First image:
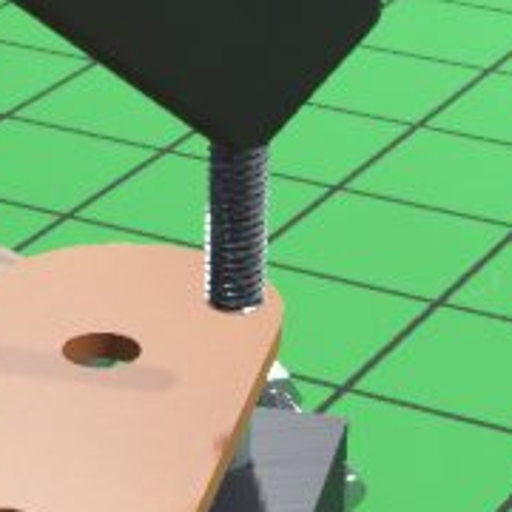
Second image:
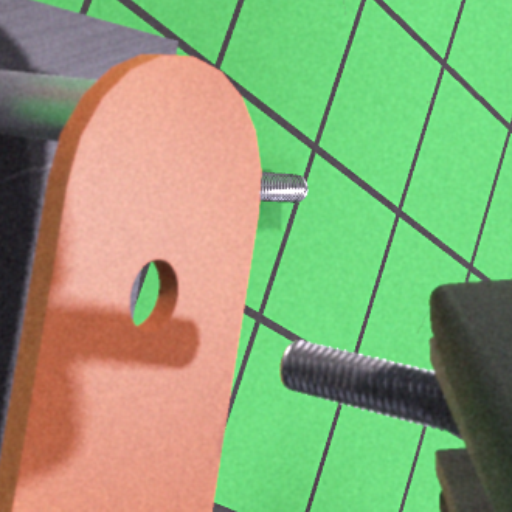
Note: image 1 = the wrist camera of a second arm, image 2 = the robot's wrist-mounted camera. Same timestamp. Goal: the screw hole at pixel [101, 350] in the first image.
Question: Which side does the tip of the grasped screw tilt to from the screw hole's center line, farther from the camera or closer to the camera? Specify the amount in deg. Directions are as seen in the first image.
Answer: 0 degrees
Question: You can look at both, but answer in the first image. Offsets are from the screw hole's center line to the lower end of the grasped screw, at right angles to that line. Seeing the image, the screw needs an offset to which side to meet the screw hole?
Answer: The left
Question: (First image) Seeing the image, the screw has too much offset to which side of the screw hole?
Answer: The right
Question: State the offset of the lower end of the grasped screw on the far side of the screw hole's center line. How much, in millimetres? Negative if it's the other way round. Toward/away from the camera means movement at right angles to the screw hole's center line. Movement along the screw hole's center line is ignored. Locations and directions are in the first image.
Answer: -5.9
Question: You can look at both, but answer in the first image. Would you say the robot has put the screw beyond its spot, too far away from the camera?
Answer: No
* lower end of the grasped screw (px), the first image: (235,302)
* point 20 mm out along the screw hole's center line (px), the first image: (100,73)
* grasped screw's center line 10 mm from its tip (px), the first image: (238,159)
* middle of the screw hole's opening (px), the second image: (154,295)
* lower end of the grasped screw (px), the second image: (293,364)
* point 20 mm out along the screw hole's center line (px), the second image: (378,346)
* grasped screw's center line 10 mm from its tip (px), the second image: (404,392)
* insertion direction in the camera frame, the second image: [-0.75, -0.06, 0.65]
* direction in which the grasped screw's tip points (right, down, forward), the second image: [-0.75, -0.06, 0.65]
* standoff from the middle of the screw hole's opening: 6.5 mm
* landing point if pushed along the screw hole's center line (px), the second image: (228,348)
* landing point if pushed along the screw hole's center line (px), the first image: (232,390)
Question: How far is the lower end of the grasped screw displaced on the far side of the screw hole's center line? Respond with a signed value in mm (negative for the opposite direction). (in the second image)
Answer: 10.4
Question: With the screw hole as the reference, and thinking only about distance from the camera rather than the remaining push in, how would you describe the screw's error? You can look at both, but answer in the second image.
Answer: Further from the camera than the target
